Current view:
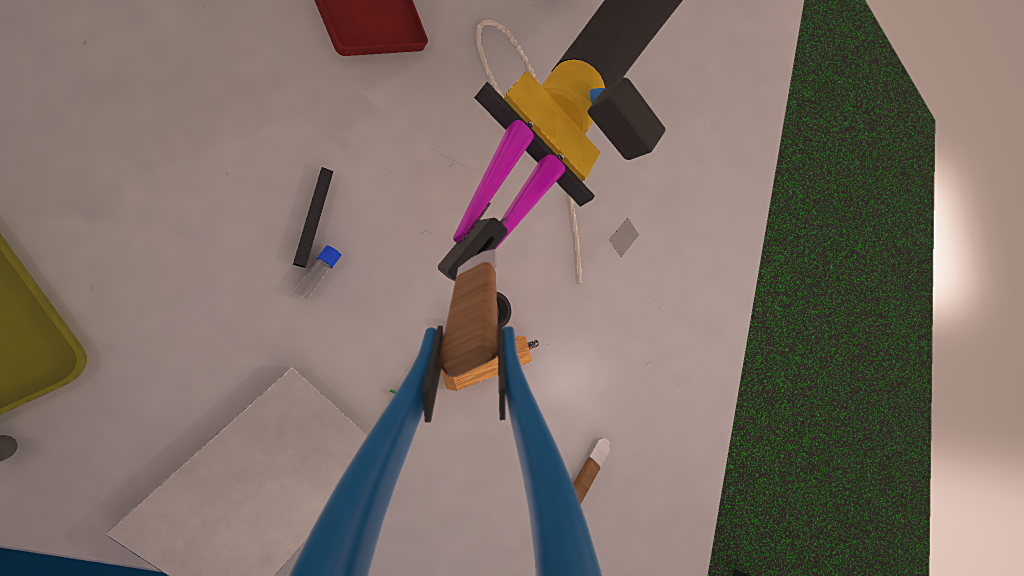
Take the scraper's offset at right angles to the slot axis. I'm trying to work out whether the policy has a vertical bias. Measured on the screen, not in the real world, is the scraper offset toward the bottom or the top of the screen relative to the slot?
Bottom
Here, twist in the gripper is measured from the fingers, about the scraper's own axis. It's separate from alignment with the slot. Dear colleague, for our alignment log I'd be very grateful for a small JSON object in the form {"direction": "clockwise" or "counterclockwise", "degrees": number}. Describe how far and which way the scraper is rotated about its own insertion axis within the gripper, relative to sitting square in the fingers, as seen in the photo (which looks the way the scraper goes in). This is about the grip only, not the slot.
{"direction": "counterclockwise", "degrees": 28}
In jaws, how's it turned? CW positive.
-28°
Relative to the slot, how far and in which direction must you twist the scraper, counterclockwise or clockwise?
Twist it 19° counterclockwise.
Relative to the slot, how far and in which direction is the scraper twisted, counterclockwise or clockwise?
It's twisted 19° clockwise.
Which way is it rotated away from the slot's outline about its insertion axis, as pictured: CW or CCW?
CW
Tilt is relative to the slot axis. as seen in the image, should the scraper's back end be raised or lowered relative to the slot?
it should be raised.
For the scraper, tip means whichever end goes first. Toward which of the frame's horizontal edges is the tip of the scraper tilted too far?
Toward the top edge
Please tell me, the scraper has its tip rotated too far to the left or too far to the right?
Too far to the right.
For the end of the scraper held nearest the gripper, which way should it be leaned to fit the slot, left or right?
right
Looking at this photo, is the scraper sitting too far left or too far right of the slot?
It's sitting too far left.
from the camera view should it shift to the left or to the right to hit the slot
to the right
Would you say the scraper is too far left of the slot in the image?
Yes
